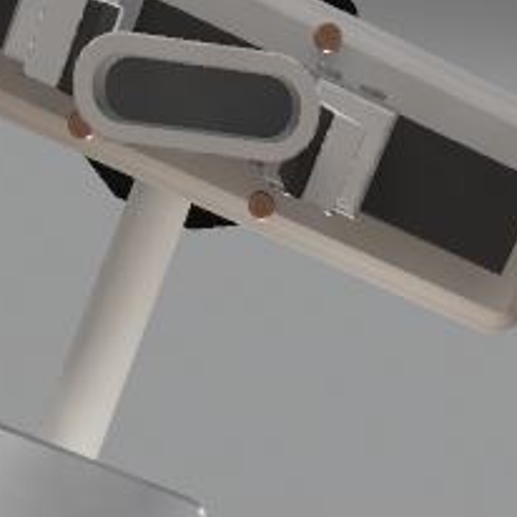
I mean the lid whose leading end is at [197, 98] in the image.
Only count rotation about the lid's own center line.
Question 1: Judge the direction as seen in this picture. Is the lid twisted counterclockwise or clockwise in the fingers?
Counterclockwise
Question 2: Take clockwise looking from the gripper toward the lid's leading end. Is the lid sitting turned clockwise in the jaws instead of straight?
Yes
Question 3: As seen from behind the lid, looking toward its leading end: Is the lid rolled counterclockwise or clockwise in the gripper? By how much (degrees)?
Clockwise, 16.8°
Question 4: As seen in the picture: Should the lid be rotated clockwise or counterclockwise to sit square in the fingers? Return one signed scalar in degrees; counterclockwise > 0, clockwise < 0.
-16.8
